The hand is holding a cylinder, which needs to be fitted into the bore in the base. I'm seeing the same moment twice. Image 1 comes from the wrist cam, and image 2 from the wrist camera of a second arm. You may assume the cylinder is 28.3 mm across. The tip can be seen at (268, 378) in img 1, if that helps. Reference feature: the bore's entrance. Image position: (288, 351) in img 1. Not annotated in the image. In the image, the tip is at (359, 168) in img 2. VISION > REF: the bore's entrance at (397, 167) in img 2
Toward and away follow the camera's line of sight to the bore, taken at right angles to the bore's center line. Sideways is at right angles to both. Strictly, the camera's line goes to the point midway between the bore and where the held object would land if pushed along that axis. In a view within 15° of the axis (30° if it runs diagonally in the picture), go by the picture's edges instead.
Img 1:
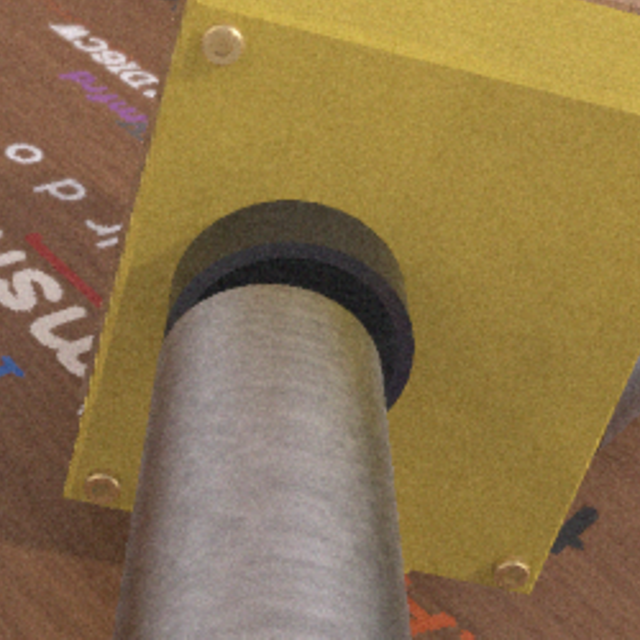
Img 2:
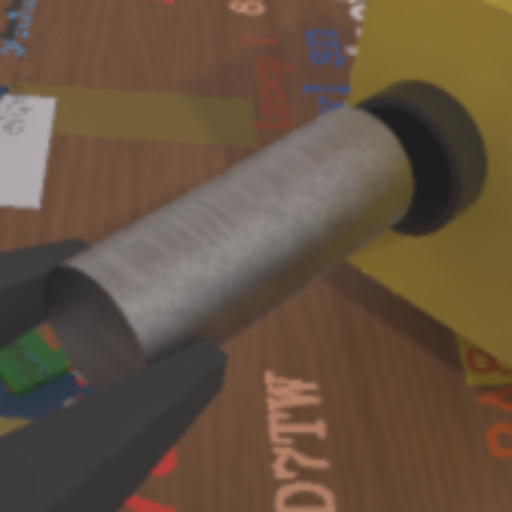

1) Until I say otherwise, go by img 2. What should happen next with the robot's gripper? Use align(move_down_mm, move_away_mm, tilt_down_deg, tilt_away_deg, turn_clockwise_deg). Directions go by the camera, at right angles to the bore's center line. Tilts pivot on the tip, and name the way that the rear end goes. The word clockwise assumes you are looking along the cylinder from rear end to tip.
align(4.4, 0.3, -1, -1, 0)
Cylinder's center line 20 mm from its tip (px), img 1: (265, 501)
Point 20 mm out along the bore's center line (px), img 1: (289, 456)
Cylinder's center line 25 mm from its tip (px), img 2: (284, 217)
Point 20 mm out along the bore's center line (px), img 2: (342, 203)
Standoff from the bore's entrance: 10 mm
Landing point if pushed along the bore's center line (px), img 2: (387, 150)
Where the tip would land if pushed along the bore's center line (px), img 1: (269, 328)
